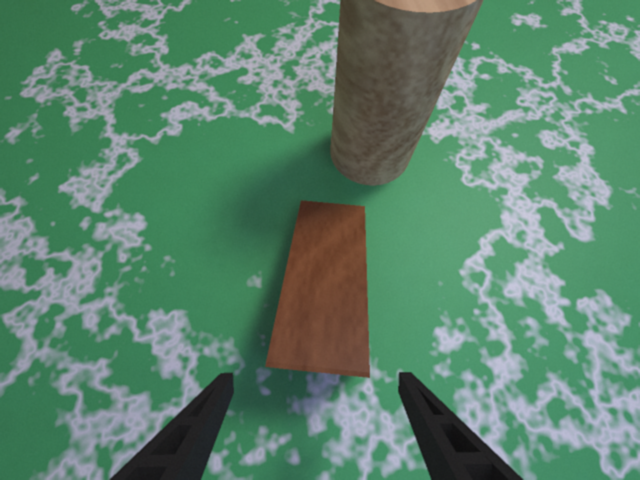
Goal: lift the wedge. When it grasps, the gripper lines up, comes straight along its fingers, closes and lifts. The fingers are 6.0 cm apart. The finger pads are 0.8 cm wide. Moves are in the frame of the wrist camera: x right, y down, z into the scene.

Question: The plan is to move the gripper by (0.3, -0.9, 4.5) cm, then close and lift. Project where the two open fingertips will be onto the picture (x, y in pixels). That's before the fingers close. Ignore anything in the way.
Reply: (264, 324) and (381, 324)

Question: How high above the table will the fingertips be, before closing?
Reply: 1.9 cm

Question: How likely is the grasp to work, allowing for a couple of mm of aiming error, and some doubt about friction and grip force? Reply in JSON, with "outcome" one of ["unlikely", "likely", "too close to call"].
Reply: {"outcome": "likely"}
